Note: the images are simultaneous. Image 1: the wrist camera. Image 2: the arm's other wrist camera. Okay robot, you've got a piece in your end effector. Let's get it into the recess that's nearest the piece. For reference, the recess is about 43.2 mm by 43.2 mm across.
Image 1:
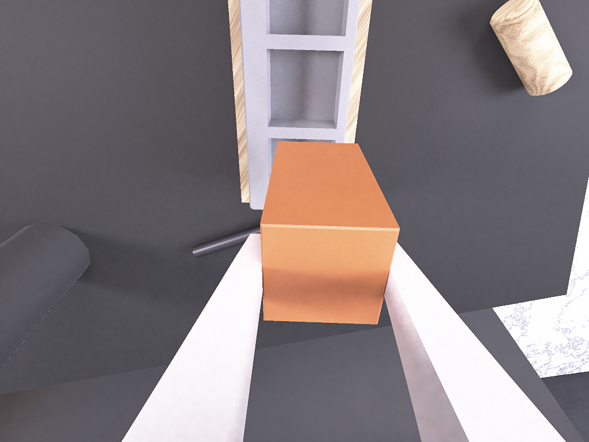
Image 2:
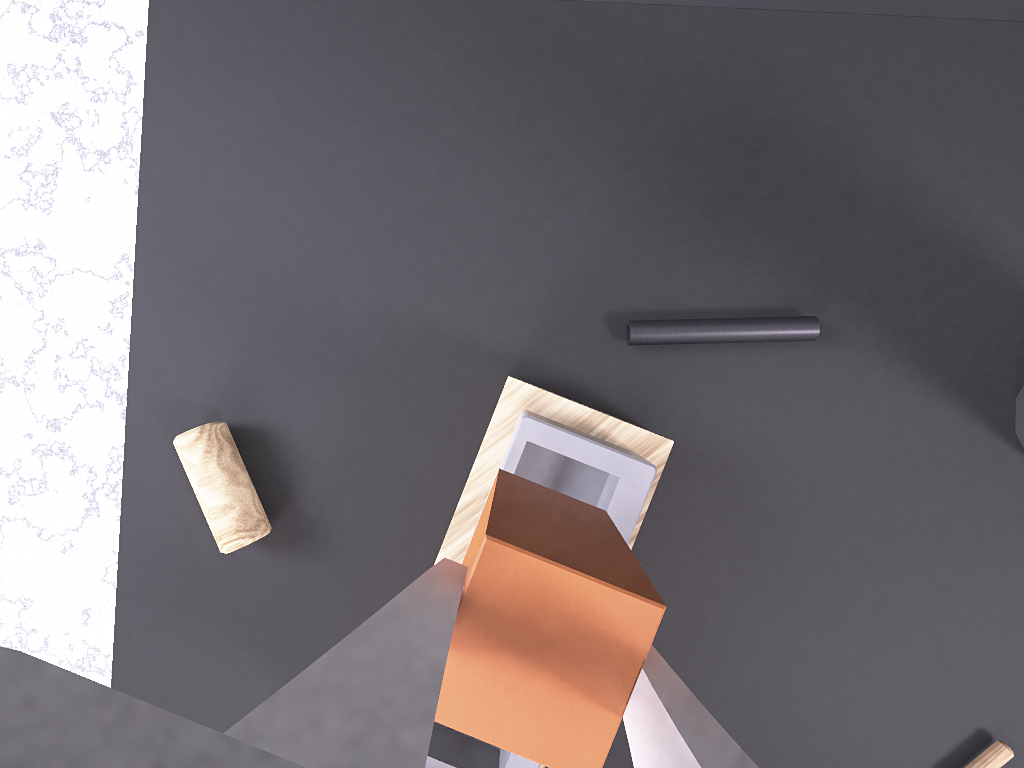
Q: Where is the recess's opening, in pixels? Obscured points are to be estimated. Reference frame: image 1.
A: (300, 170)

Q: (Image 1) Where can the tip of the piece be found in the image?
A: (315, 178)

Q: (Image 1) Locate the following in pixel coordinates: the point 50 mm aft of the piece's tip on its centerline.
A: (319, 226)

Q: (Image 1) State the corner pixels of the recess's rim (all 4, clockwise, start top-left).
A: (268, 137), (335, 140), (329, 200), (269, 198)

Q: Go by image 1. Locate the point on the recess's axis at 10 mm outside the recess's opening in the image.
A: (300, 176)

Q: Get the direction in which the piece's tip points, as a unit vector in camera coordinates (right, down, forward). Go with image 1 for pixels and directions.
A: [0.02, -0.51, 0.86]

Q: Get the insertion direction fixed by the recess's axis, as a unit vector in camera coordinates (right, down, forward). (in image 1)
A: [0.02, -0.51, 0.86]

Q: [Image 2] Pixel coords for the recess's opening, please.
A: (555, 505)

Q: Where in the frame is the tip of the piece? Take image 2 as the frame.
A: (531, 542)

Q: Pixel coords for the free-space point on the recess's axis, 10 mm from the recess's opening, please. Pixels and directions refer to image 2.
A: (556, 511)

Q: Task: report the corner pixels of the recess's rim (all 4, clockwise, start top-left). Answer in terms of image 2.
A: (526, 440), (620, 477), (583, 570), (490, 533)

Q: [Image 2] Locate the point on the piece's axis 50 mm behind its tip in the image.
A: (535, 597)

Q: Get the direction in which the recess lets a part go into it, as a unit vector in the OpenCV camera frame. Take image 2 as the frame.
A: [0.02, 0.00, 1.00]

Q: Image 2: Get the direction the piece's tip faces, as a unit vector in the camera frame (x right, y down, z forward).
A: [0.02, 0.00, 1.00]

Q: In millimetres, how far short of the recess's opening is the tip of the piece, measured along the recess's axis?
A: 33.6 mm

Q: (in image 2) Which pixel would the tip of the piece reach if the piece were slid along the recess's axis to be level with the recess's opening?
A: (529, 518)

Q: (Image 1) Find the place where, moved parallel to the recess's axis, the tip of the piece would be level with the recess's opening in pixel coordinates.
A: (313, 157)

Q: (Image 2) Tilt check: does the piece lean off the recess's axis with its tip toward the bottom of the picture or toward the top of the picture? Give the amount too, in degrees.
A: 0.0 degrees

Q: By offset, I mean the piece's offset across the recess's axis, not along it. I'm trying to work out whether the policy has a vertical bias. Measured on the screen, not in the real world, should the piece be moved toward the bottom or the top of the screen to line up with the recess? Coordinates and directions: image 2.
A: Top

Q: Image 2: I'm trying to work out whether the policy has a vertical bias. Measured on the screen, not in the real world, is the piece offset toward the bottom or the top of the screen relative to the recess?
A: Bottom

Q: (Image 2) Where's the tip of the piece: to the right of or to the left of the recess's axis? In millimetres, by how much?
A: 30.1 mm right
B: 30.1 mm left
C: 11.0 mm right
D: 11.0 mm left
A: D

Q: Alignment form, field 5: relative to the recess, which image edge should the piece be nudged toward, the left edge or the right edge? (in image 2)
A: Right edge

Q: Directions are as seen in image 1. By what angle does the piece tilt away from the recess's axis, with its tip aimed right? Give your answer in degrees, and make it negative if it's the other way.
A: 0.0

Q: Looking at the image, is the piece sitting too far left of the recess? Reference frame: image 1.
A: No
